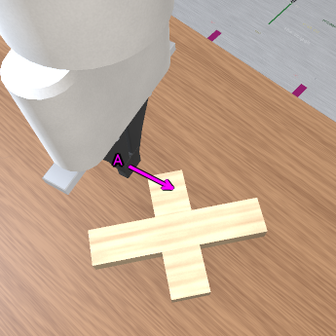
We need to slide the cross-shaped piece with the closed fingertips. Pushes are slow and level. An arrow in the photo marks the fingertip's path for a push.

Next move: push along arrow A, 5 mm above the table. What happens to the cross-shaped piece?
It slides, and turns clockwise by about 15° (seen from above).
